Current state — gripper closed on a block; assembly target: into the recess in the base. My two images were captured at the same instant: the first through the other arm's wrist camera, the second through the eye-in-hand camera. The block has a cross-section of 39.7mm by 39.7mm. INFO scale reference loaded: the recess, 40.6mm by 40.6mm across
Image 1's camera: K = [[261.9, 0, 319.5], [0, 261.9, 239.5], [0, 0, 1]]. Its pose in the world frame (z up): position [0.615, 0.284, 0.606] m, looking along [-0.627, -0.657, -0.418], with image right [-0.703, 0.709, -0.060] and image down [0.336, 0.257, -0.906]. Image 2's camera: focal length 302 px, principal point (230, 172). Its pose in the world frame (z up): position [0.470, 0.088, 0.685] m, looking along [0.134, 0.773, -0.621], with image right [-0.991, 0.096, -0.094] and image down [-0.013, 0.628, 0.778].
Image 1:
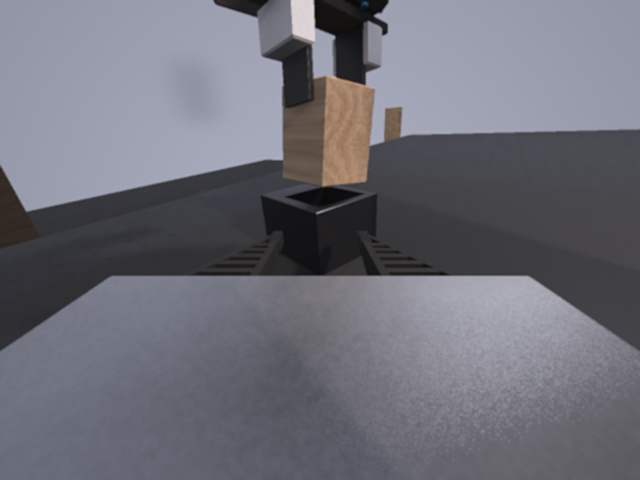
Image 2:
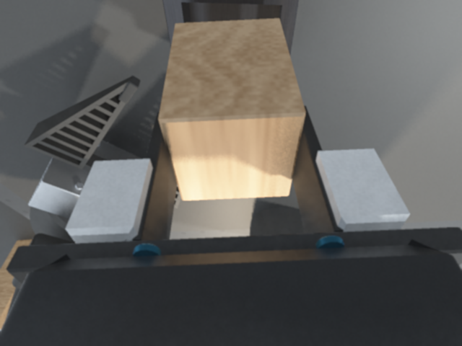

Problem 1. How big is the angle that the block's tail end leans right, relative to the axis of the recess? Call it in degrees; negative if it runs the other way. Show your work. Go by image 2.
Leading end at (229, 66)
50 mm back along its center line: (233, 151)
If it were straight, that would be at (214, 150)
The difference has a component of 18.6 px right
At about 3.02 px/mm, that's 18.6 / 3.02 = 6.2 mm
Its tail end leans asin(6.2 / 50) = 7° that way, so its leading end points left
So: 7
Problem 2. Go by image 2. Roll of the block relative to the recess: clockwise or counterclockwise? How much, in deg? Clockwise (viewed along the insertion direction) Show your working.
Across its leading end, its midline runs from (185, 68) to (273, 64)
Matched to the recess, that would run from (185, 67) to (273, 65)
So it's rolled about 1° counterclockwise
So: 1 deg counterclockwise
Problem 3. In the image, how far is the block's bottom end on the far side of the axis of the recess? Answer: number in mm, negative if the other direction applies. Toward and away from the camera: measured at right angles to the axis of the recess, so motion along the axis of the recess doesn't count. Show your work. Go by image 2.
Image 2: leading end at (229, 66), recess at (231, 51)
Image 1: leading end at (324, 180), recess at (323, 195)
Let g be the gap along the axis, d the offset away from image 2's camera, and s the offset to the right in image 2
s ≈ 0.1 mm
In image 2 it looks 6.2 mm out along the axis: 0.5 g + 0.87 d = 6.2
In image 1 it looks 9.6 mm out along the axis: 0.97 g - 0.22 d + 0.13 s = 9.6
Solving: g = 10.2 mm, d = 1.3 mm
So: 1.3
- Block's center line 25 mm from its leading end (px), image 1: (325, 141)
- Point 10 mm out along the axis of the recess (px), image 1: (323, 180)
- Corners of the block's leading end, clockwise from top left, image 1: (284, 179), (325, 176), (364, 182), (322, 187)
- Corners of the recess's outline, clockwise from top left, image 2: (180, 2), (282, 5), (272, 91), (192, 87)
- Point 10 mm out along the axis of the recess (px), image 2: (229, 63)
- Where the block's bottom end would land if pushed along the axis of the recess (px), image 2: (231, 53)
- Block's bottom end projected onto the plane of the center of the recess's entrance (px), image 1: (325, 195)
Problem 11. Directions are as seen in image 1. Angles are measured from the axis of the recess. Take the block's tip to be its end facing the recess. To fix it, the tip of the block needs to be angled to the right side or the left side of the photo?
It needs to be angled to the right side.
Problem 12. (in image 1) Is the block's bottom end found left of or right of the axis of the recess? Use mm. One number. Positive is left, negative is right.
-0.8
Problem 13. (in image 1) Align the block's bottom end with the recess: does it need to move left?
Yes
